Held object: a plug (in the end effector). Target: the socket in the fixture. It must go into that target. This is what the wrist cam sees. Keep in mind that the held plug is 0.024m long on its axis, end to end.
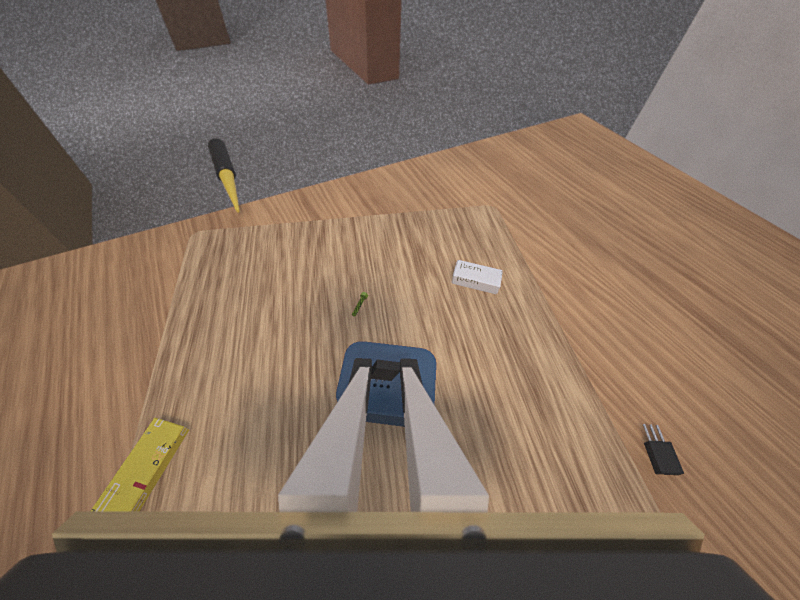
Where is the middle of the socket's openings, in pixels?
(381, 385)
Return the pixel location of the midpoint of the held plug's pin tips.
(375, 381)
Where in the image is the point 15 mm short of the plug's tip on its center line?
(383, 371)
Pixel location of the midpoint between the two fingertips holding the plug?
(385, 365)
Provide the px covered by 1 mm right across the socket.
1.9
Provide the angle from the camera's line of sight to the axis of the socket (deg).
23°
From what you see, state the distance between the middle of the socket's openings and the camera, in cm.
18.5 cm
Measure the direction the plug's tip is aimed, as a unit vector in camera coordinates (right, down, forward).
[-0.29, 0.49, 0.82]
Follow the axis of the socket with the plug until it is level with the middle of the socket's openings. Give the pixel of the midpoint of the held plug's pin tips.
(376, 383)
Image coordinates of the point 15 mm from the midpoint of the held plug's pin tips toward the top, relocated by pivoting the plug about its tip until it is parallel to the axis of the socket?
(375, 368)
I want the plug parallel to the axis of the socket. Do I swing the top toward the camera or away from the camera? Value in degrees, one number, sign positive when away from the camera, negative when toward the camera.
6
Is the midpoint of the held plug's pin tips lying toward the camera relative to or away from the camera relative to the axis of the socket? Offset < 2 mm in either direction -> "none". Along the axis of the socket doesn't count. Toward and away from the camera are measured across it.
none
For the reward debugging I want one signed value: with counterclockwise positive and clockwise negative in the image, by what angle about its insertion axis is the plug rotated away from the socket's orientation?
7°
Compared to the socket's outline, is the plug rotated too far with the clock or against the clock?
against
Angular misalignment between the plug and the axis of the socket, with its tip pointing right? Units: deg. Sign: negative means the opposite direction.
-15
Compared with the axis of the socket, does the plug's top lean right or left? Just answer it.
right
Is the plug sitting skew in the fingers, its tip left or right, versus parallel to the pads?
left
